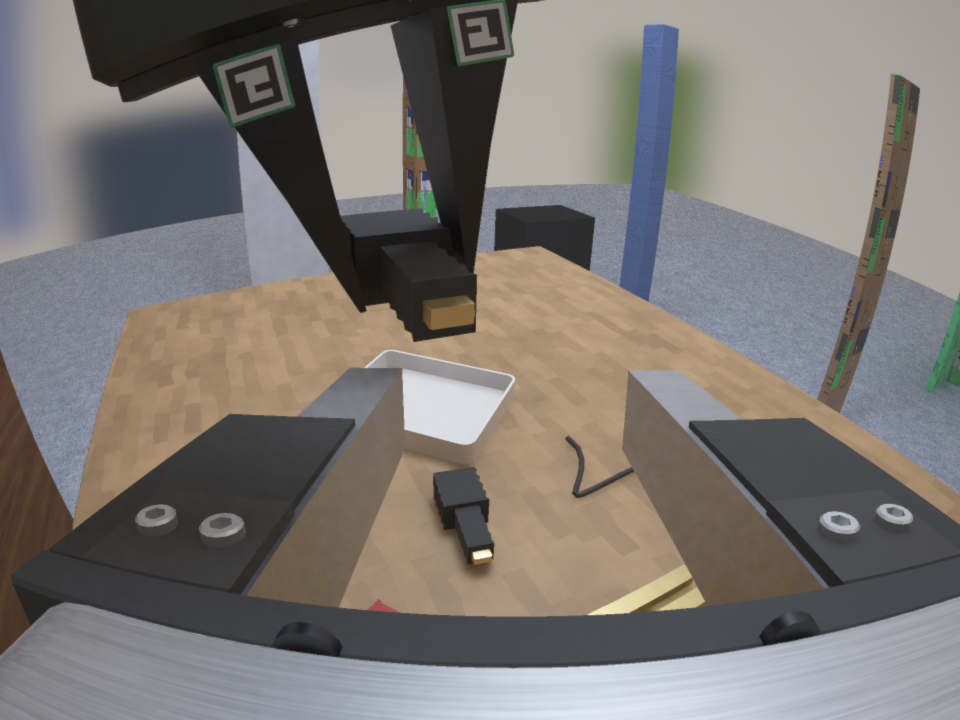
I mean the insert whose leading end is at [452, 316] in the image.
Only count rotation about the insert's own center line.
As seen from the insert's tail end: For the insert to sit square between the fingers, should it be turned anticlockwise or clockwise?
Clockwise
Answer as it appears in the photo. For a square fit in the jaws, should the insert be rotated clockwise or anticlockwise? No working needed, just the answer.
Anticlockwise
